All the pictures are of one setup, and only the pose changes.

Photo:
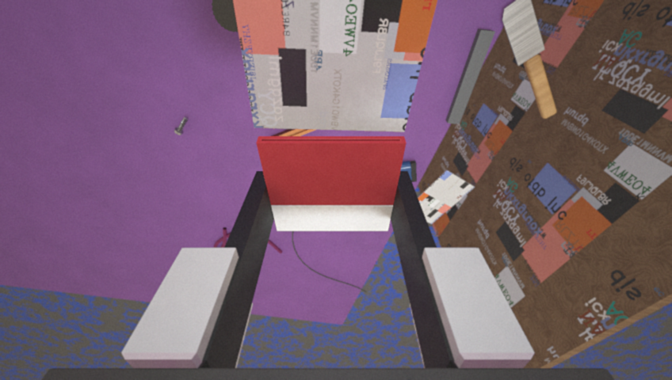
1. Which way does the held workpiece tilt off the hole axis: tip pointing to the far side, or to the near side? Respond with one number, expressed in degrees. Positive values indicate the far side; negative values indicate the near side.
-1
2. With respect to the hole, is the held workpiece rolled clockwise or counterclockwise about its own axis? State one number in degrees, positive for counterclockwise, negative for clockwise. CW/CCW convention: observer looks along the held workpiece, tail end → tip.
2
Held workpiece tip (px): (330, 129)
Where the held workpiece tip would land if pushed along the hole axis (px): (330, 147)
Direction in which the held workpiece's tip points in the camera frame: [-0.05, 0.73, 0.68]
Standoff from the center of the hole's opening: 7.8 mm

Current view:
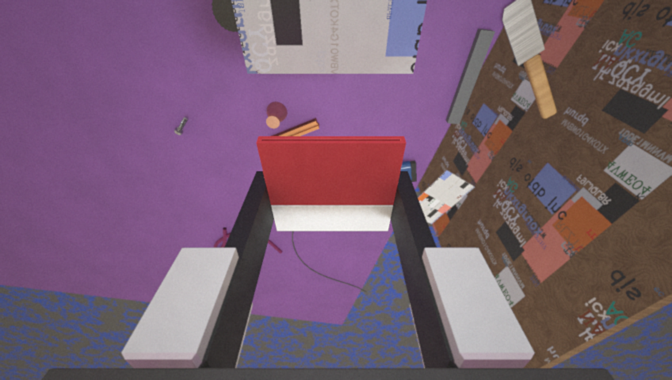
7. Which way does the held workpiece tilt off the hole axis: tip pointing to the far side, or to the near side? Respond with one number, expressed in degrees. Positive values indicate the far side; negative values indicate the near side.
0
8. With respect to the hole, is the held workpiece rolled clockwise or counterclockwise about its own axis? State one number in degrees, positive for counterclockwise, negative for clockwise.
0
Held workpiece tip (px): (330, 73)
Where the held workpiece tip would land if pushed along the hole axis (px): (331, 139)
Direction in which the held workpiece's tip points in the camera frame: [0.00, 0.71, 0.70]
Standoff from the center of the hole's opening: 26.0 mm

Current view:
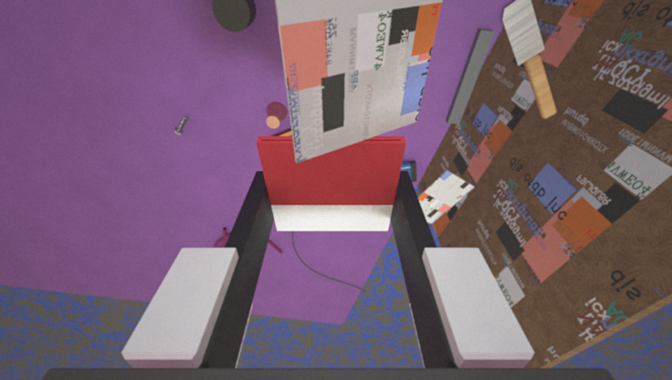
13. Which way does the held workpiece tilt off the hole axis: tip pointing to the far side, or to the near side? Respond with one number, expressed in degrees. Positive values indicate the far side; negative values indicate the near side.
-1
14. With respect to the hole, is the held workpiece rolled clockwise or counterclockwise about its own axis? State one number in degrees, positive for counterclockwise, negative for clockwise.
31
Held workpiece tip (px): (361, 140)
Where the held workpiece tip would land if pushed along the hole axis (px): (361, 145)
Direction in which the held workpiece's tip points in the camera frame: [0.00, 0.73, 0.68]
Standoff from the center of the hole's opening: 2.3 mm

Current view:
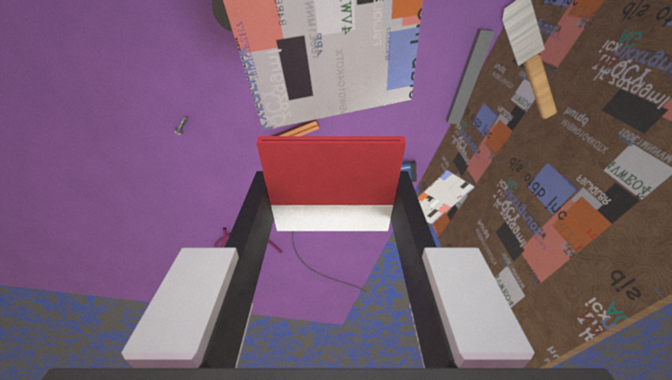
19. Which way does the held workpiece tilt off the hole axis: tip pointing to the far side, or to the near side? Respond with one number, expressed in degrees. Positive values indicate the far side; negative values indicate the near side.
0
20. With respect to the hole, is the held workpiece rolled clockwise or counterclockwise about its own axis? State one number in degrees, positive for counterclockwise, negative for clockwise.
14
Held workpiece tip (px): (339, 114)
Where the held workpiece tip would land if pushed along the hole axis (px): (339, 144)
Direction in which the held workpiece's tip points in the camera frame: [0.08, 0.70, 0.70]
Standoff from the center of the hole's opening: 12.8 mm

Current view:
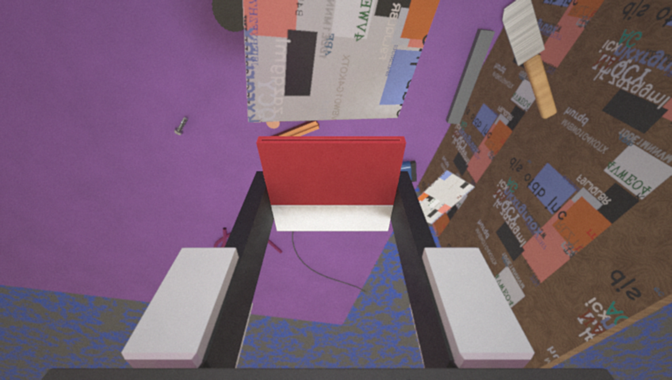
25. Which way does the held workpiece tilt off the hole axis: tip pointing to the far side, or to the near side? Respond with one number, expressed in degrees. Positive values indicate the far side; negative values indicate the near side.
-1
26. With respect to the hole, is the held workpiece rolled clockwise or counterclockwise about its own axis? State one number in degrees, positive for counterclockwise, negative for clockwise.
20
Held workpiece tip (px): (330, 119)
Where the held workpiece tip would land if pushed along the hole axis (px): (330, 150)
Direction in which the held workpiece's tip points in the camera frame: [-0.17, 0.72, 0.68]
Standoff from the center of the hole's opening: 13.1 mm

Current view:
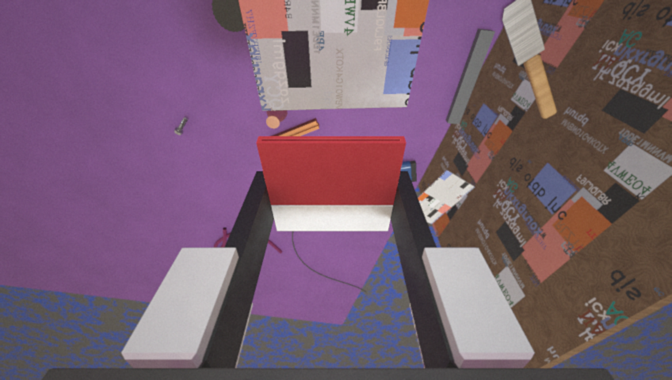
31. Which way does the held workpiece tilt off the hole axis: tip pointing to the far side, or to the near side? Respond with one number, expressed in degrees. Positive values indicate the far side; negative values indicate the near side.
3
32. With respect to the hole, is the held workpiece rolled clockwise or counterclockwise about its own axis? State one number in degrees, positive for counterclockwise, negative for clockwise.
3
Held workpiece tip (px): (335, 108)
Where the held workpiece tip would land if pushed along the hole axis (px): (335, 134)
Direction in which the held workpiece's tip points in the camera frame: [0.00, 0.68, 0.73]
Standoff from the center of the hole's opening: 11.3 mm

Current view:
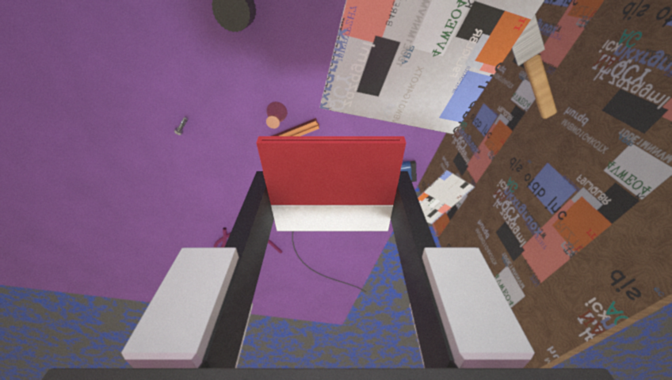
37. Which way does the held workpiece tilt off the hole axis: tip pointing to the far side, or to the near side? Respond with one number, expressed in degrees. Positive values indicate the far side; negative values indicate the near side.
0
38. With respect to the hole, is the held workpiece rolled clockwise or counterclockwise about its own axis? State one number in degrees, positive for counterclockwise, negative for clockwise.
5
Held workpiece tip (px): (390, 121)
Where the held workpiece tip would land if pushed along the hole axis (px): (387, 139)
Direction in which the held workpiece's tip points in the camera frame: [-0.26, 0.67, 0.70]
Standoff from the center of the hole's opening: 7.9 mm

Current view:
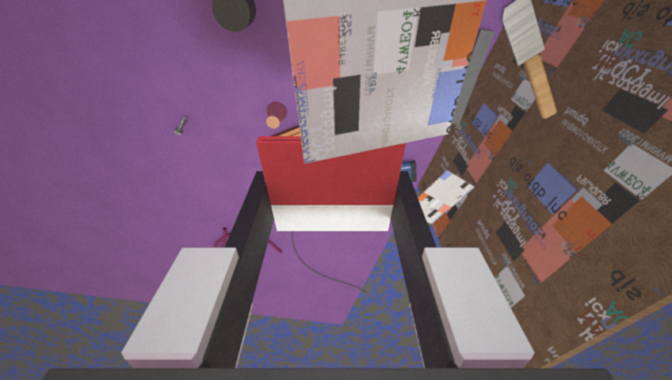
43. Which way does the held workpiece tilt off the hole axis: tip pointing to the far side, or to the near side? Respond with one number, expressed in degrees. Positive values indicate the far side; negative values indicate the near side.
-1
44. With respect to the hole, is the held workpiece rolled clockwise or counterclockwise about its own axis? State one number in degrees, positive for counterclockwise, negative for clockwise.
17
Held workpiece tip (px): (379, 147)
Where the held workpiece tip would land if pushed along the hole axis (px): (378, 158)
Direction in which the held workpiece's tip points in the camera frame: [0.02, 0.72, 0.69]
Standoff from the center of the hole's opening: 4.7 mm
